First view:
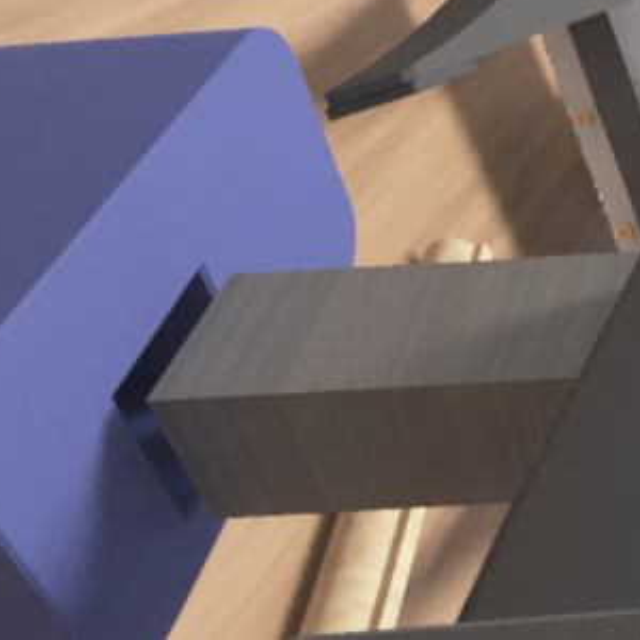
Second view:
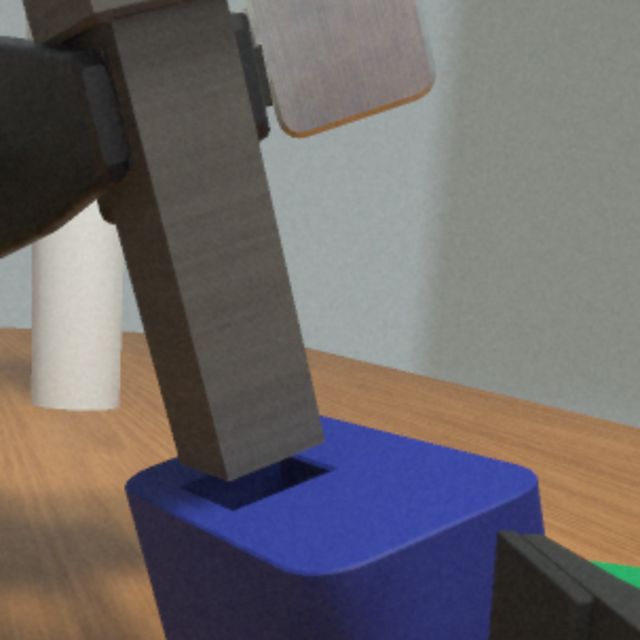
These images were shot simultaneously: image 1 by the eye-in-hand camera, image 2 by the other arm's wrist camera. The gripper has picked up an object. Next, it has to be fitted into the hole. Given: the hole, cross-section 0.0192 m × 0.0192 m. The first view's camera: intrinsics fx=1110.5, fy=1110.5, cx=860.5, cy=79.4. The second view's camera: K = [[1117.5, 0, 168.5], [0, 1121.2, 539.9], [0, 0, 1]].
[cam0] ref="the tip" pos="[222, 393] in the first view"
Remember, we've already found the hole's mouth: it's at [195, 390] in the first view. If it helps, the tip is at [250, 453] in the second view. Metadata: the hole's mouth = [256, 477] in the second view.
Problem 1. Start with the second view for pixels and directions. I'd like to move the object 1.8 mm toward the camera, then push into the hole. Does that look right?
Yes. It's already straight, so go ahead.
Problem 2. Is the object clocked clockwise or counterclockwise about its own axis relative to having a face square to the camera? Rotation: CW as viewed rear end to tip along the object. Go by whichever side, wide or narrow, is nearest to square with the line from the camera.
counterclockwise
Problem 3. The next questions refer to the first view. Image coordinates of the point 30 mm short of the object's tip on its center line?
[492, 379]
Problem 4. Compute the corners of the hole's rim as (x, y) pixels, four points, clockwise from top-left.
[202, 268], [260, 384], [188, 518], [116, 396]
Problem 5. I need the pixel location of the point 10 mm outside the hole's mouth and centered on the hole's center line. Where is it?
[284, 383]
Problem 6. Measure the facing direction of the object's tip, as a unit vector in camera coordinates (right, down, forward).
[-1.00, 0.05, 0.00]
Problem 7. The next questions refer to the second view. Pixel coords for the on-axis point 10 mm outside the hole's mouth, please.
[243, 422]
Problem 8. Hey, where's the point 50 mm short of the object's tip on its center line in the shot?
[175, 150]
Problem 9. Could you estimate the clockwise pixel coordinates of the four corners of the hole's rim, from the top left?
[182, 486], [276, 449], [334, 468], [234, 509]
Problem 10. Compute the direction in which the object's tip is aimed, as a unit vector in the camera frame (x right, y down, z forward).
[0.26, 0.91, 0.34]
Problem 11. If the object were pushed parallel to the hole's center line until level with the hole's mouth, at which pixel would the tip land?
[255, 474]
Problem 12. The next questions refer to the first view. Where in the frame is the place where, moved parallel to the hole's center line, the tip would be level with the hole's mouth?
[186, 396]
